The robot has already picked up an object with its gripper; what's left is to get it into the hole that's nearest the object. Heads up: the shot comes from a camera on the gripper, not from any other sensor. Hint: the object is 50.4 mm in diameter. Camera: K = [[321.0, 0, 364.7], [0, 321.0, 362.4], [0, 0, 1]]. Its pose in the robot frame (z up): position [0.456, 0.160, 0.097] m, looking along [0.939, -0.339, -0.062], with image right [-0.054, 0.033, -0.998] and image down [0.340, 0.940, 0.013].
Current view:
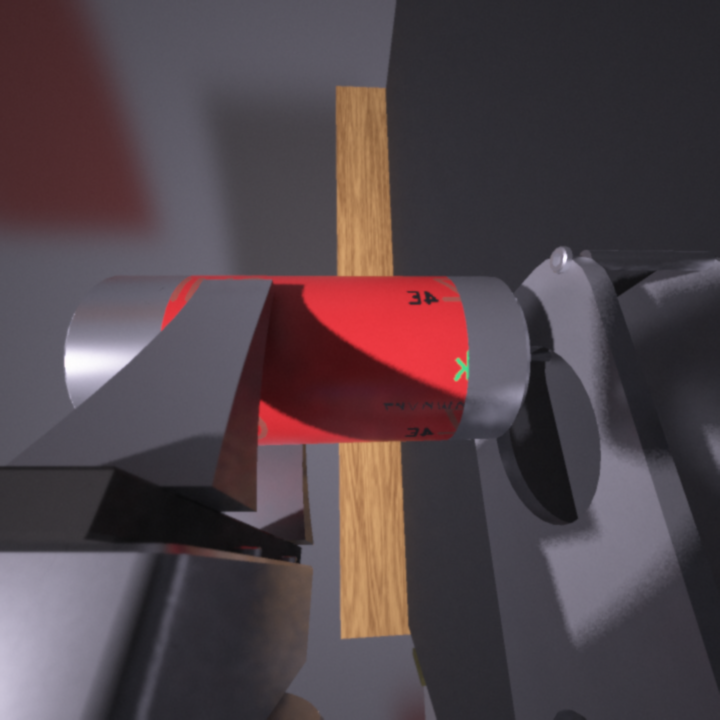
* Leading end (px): (488,357)
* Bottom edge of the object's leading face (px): (493,431)
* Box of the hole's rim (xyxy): [494, 346, 600, 525]
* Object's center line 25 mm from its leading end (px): (411,358)
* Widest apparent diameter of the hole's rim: 181 px
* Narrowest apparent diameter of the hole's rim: 102 px
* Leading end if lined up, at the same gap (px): (498,431)
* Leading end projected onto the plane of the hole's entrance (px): (522,357)
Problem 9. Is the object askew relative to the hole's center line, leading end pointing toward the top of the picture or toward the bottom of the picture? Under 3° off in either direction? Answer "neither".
neither
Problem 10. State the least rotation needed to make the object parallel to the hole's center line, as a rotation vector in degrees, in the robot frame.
[0, 0, 0]
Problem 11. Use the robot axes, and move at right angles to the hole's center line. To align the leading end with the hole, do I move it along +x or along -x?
+x
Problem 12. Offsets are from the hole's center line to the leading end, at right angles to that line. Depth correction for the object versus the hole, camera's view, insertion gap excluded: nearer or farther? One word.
nearer
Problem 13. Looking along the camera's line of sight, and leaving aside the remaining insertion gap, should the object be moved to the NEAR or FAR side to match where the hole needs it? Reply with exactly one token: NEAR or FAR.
NEAR
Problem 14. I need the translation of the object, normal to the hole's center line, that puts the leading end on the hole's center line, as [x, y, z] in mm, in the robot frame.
[2.2, 23.0, 0.0]
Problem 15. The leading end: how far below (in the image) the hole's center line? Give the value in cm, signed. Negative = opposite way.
-2.3
